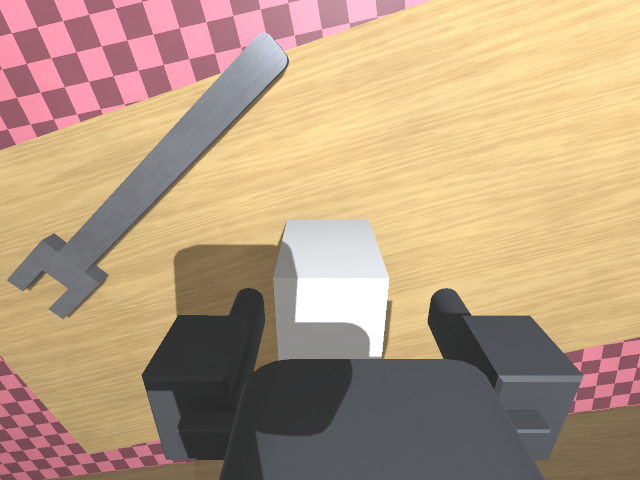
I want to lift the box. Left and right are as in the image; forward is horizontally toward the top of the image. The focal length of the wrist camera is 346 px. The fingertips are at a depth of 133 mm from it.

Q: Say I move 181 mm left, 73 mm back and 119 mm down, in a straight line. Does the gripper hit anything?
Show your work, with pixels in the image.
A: Path of the gripper's tip: (346, 309) to (102, 294)
Height above the table: 99 mm to -20 mm
After 51 mm, a finger hits the box at (333, 320).
Answer: Yes

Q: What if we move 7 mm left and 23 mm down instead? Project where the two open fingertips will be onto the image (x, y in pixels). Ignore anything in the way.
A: (255, 278) and (397, 278)

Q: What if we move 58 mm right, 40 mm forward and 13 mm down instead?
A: (417, 199) and (587, 199)

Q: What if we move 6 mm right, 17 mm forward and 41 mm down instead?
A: (288, 226) and (421, 226)

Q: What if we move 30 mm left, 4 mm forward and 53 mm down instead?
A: (221, 242) and (342, 242)
